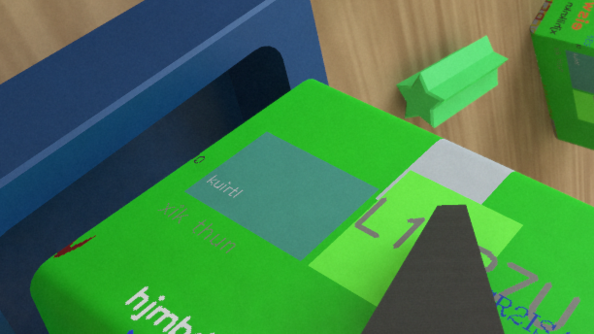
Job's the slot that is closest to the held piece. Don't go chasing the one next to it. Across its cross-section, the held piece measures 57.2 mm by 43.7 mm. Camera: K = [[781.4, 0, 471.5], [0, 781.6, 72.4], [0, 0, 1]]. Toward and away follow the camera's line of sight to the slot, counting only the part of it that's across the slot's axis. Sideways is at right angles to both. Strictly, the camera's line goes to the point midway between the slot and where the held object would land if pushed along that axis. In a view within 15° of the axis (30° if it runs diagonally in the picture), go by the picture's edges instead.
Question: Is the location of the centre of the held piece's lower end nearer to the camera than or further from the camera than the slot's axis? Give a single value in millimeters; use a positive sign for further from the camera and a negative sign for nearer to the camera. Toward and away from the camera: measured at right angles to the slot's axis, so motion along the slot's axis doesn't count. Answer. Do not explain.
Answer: 0
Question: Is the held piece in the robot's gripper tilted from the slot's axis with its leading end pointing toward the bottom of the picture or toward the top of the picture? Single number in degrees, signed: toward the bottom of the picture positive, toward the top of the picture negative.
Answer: -5
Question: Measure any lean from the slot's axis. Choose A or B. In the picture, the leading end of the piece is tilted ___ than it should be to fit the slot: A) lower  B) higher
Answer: B
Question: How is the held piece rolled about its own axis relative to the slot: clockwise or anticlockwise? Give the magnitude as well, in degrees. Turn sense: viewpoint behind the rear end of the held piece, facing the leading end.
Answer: 2° clockwise
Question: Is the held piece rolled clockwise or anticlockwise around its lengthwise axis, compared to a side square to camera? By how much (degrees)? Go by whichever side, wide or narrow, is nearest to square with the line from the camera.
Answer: 27° clockwise
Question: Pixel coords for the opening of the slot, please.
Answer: [189, 232]
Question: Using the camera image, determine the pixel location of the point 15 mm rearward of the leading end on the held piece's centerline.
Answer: [278, 290]
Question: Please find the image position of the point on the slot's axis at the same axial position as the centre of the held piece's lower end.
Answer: [220, 246]
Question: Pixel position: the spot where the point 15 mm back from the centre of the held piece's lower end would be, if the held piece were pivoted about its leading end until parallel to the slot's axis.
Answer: [280, 282]
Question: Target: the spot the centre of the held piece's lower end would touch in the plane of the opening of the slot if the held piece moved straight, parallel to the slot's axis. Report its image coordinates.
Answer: [185, 236]
